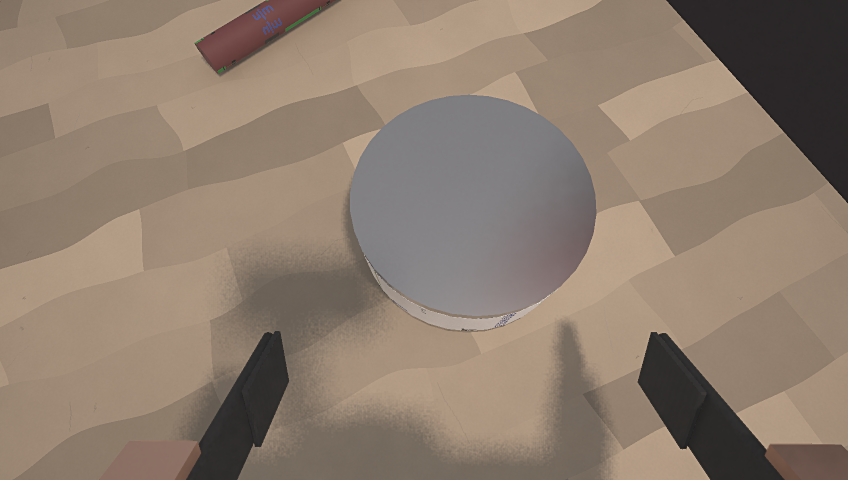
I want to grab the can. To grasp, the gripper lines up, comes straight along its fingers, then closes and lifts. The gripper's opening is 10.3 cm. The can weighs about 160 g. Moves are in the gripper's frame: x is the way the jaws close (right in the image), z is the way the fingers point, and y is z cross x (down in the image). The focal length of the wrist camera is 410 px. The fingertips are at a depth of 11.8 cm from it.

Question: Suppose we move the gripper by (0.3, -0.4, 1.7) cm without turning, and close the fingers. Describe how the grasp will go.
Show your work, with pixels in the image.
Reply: Open fingertips: (309, 311) and (630, 312)
Their height above the table: 3.1 cm
Way in: clear.
The fingers overlap it by 0.5 cm from their tips.
They meet a corner or a slope.
That's too steep for friction to hold.
Answer: It slips out as the fingers close.
